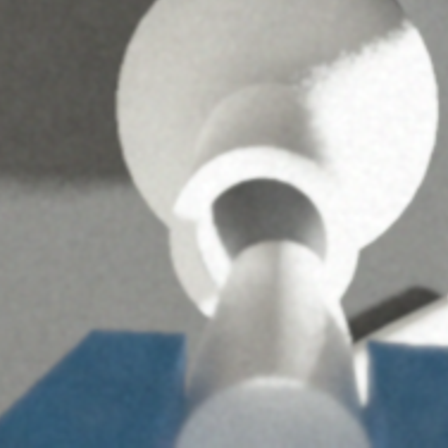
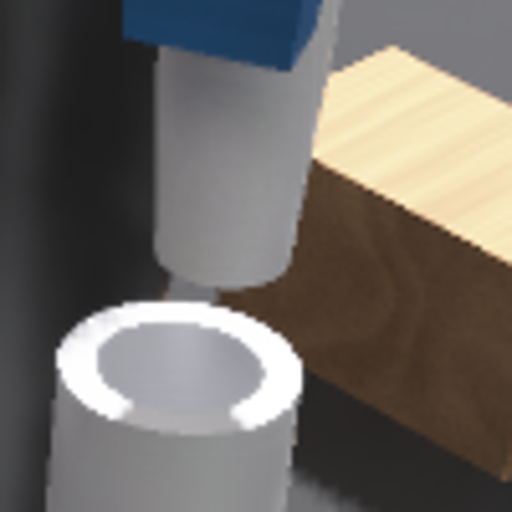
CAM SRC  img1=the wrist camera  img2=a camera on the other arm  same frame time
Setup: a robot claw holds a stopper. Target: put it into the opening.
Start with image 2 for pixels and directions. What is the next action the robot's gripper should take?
Shift the stopper 2.1 mm left and 1.1 mm to the near side. Then guide it straight in.
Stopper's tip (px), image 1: (277, 296)
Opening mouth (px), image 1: (263, 241)
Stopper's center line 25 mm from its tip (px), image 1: (274, 432)
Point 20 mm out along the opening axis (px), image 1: (255, 322)
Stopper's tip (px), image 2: (222, 253)
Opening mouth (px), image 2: (179, 366)
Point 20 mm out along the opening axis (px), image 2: (206, 125)
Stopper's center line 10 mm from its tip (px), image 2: (235, 130)
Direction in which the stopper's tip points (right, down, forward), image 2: [-0.05, 0.80, 0.60]
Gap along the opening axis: 9.2 mm
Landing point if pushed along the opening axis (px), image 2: (209, 362)
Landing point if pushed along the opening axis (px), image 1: (278, 260)
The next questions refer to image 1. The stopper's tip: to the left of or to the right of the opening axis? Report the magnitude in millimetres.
Right, 1.6 mm
